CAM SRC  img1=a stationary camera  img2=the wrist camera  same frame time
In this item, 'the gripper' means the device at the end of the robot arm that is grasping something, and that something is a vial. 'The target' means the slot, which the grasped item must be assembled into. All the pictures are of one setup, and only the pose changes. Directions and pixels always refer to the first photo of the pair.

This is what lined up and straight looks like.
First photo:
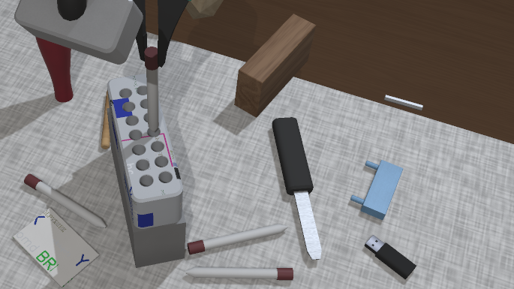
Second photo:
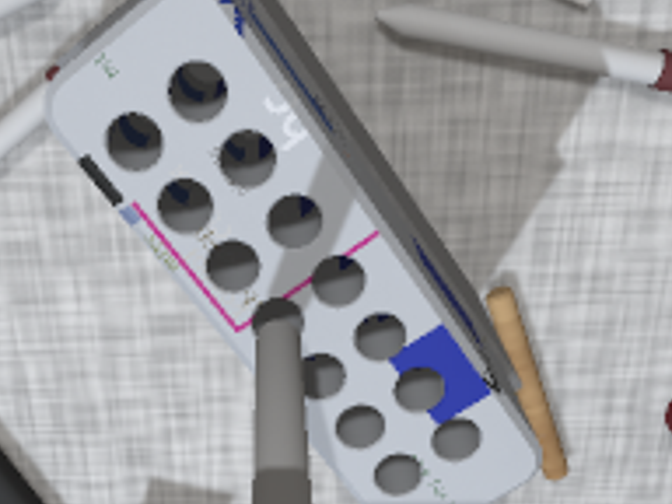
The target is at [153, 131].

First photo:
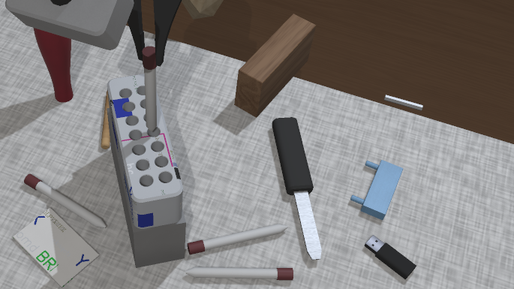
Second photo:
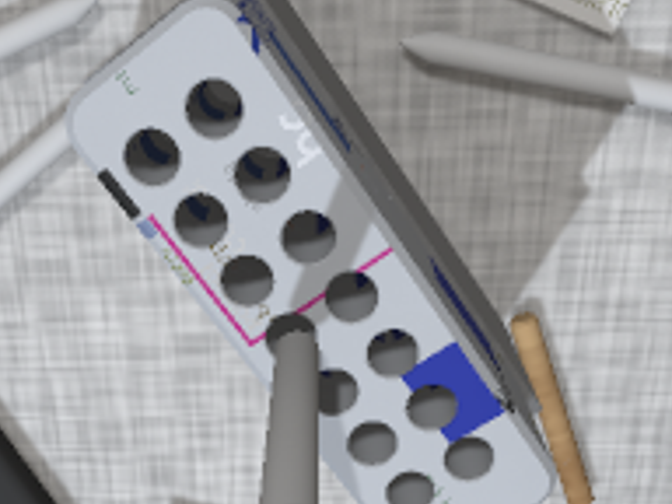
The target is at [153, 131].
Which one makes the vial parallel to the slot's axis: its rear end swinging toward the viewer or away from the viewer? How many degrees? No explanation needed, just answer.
0°
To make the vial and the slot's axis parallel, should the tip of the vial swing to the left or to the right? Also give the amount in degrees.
0°
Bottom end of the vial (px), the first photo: [151, 130]
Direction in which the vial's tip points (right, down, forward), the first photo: [-0.02, 0.61, 0.80]

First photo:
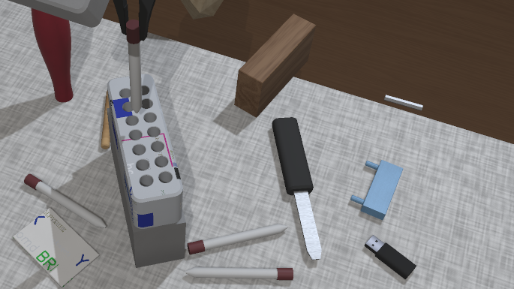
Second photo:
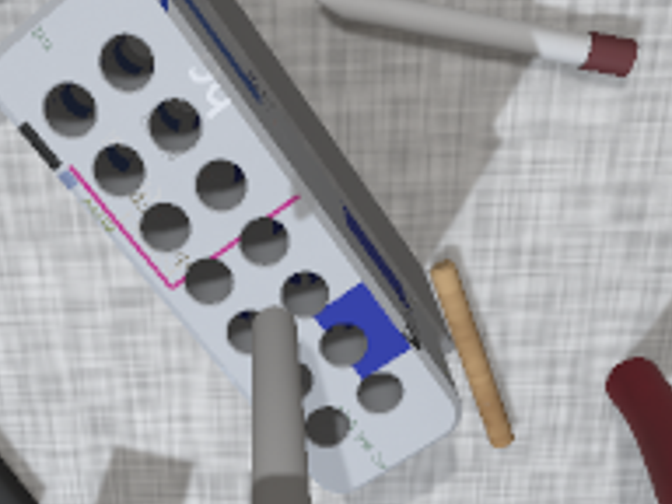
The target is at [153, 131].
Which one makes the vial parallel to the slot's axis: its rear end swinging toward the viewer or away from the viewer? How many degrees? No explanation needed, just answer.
2° toward
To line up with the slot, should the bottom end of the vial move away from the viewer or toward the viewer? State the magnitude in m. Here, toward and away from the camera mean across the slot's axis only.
0.005 m toward
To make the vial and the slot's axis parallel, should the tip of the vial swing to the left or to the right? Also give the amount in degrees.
1° right
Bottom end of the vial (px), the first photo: [136, 112]
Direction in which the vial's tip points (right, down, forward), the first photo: [-0.03, 0.64, 0.77]

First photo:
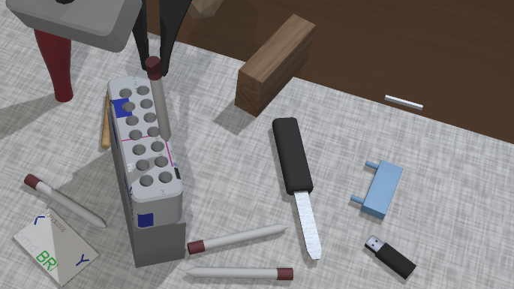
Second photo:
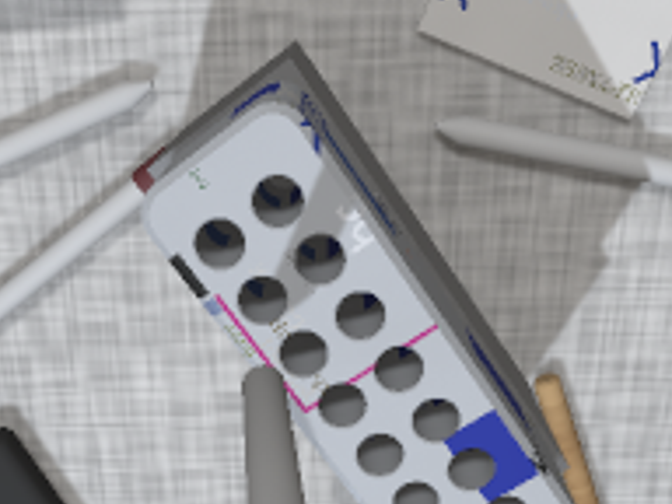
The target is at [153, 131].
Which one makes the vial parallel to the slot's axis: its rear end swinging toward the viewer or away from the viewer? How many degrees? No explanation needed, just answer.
1° away
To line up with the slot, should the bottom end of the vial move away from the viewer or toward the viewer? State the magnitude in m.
0.018 m away
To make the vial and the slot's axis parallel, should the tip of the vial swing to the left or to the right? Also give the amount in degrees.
6° left
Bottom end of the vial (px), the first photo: [166, 140]
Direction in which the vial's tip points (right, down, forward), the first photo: [0.08, 0.59, 0.80]

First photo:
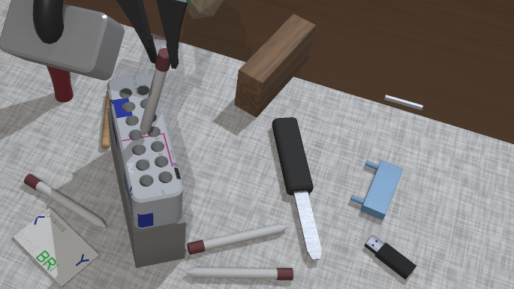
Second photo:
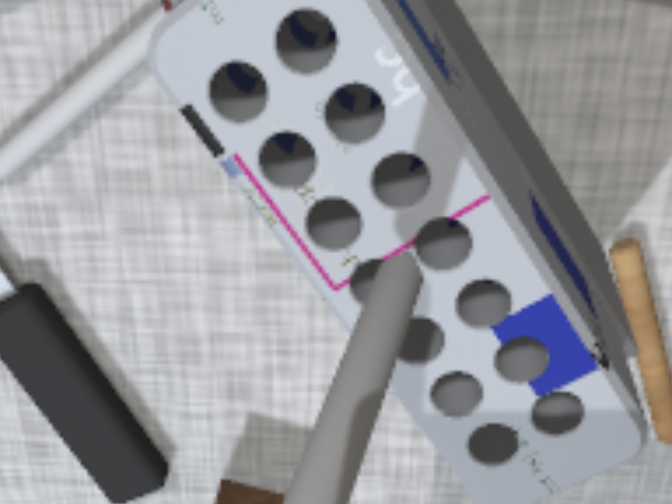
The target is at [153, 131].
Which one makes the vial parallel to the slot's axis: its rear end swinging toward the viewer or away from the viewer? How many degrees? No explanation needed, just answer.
2° toward
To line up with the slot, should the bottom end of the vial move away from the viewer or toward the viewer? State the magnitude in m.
0.004 m away
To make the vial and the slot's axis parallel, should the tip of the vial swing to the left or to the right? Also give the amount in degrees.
11° right
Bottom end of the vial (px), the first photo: [143, 134]
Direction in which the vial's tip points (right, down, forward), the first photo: [-0.21, 0.62, 0.75]

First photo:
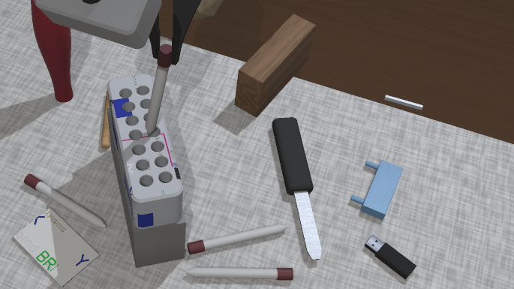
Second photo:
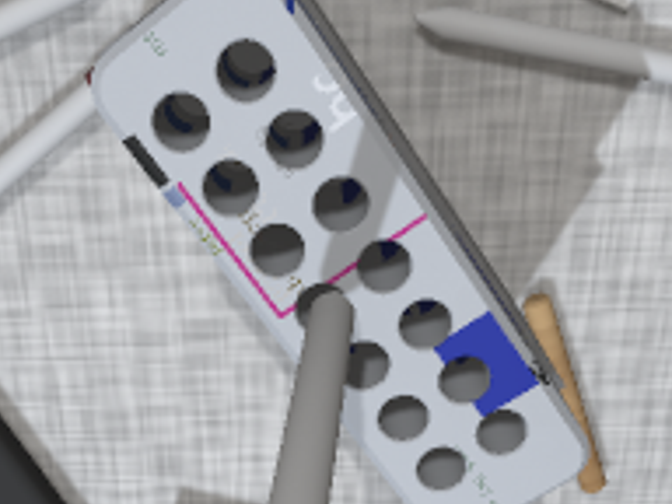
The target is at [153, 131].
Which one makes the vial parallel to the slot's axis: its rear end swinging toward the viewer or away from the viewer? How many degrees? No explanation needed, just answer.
3° toward
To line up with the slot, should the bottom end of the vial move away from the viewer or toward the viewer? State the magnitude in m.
0.002 m away
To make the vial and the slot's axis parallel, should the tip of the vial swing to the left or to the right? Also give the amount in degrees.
9° right
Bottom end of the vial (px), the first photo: [149, 133]
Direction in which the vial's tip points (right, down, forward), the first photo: [-0.17, 0.65, 0.74]
